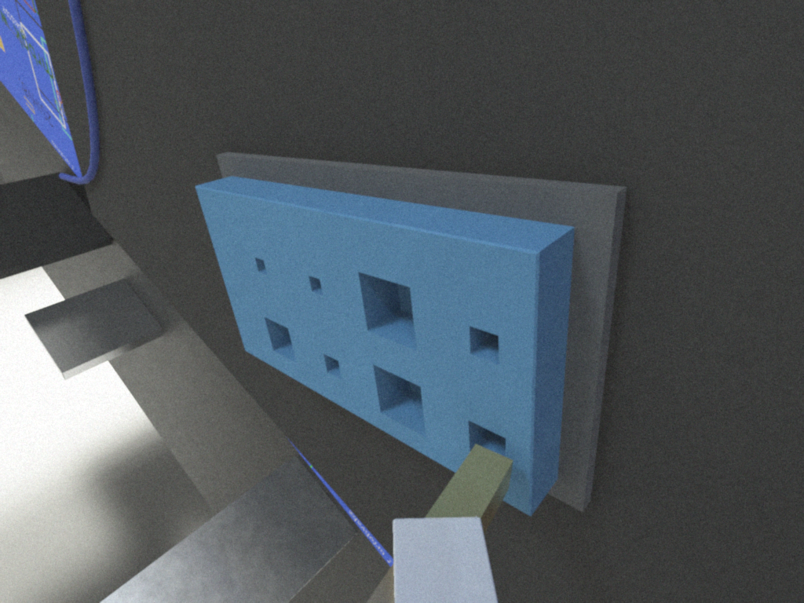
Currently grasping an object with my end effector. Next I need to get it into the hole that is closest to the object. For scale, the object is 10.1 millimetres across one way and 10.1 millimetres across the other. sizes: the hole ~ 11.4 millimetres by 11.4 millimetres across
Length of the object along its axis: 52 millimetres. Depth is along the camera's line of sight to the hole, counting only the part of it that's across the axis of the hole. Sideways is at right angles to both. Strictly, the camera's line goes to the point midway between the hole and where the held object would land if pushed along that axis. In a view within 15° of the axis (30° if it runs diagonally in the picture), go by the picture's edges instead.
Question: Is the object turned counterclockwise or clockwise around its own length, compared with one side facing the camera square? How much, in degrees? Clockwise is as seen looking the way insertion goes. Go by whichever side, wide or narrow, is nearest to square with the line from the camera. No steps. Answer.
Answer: Counterclockwise, 16°
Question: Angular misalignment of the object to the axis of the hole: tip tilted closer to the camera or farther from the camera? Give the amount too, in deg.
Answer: Farther, 8°
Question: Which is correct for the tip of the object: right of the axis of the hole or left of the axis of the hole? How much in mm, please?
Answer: Right, 4.4 mm
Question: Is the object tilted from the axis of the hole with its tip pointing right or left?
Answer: Left
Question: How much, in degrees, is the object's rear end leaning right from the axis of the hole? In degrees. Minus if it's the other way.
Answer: +7
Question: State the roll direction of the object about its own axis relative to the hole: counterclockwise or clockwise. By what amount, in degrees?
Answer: Clockwise, 5°
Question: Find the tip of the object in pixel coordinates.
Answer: (492, 466)
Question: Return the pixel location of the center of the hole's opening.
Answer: (486, 445)
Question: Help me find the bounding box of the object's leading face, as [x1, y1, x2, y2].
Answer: [472, 443, 513, 489]
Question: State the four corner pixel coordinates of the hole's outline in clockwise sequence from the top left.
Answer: (468, 420), (505, 438), (505, 470), (469, 451)
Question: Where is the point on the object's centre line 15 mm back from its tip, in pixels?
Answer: (466, 508)
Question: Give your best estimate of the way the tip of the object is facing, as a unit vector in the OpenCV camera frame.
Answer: [0.54, -0.38, 0.75]
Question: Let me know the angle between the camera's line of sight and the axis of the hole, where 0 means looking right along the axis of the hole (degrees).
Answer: 54°
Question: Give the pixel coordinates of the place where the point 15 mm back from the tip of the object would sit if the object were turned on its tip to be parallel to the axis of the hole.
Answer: (457, 506)
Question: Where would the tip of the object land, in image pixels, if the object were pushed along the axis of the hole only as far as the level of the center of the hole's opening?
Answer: (501, 456)
